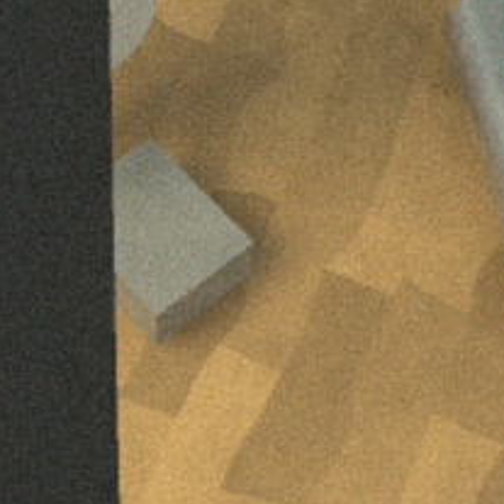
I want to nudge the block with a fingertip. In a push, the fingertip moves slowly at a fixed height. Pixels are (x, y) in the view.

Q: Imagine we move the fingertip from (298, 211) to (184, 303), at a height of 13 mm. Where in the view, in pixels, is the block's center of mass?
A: (152, 241)

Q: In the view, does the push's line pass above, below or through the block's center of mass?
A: Below it

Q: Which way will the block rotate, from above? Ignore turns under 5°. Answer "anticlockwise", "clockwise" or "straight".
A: clockwise
